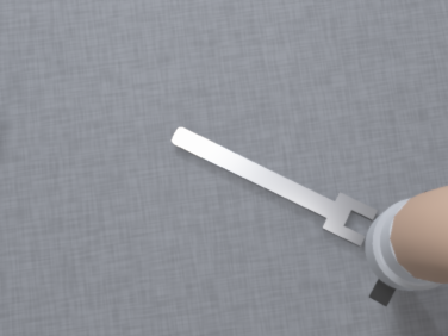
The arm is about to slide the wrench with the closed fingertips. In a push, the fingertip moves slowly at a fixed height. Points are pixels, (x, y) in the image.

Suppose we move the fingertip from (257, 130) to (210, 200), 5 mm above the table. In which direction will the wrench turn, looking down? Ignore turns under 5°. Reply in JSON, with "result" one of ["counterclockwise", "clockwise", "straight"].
{"result": "counterclockwise"}
